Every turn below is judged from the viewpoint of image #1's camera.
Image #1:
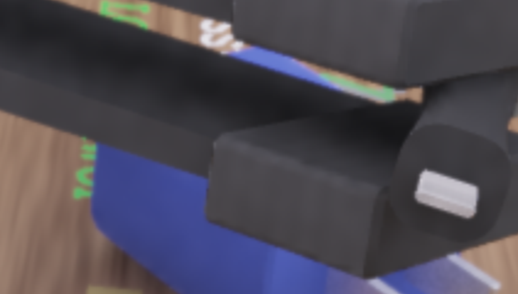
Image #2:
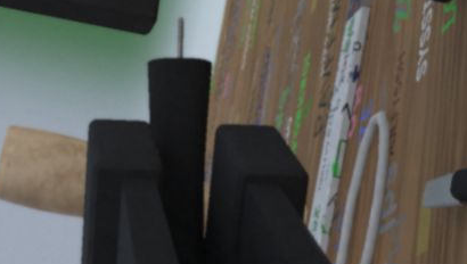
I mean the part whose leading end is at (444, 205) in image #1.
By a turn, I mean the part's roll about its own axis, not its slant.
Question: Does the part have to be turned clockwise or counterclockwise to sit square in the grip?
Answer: Counterclockwise
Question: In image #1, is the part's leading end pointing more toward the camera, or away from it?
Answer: Toward
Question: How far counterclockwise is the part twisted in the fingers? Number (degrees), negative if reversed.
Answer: -9
